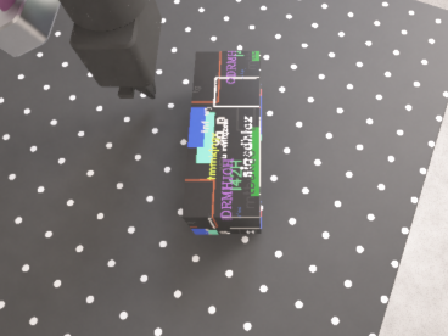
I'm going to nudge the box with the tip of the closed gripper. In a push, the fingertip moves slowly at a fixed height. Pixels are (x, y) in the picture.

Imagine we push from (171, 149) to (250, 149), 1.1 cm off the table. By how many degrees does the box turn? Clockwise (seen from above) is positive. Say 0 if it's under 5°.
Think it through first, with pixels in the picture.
In the picture, it goes mostly right.
The center of mass is at (228, 141). Projected to the push's height, it's at (229, 149).
The push's line passes through the center of mass.
Pushing right, through the center of mass, slides it with almost no turn.
Answer: 0
